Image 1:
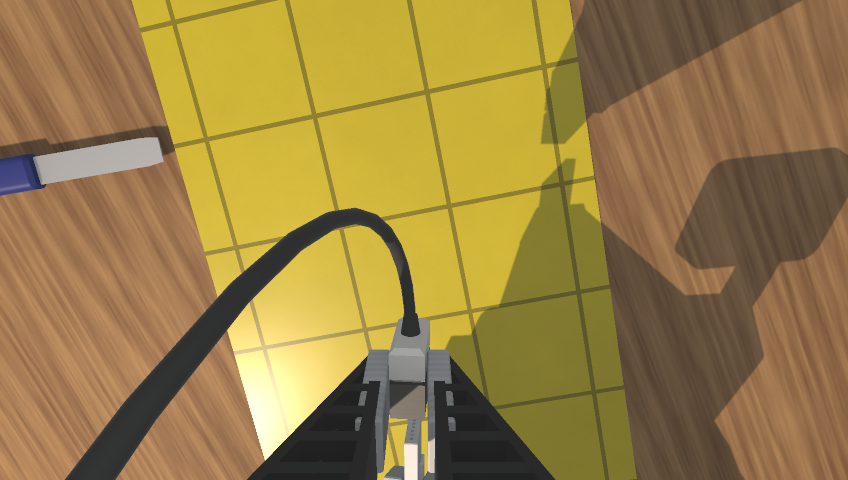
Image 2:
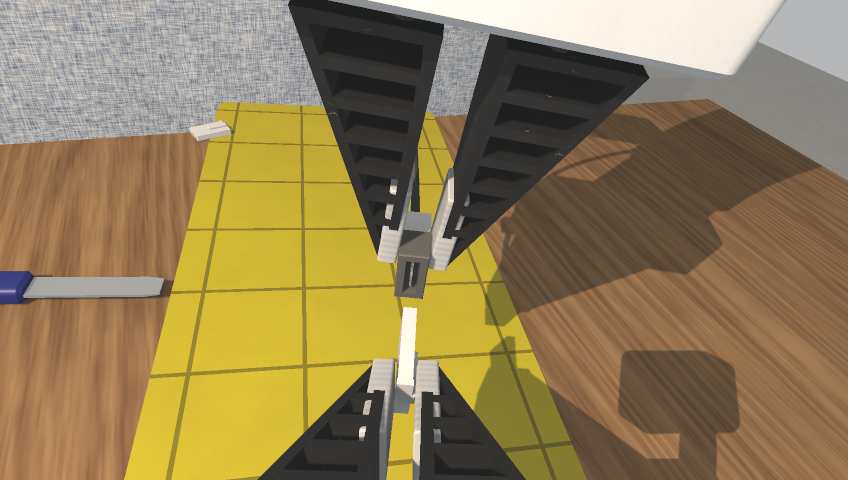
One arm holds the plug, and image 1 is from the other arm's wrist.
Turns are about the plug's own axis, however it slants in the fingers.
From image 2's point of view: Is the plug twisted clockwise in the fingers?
Yes

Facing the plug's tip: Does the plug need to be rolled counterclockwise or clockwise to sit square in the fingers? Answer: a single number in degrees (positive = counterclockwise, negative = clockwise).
-5
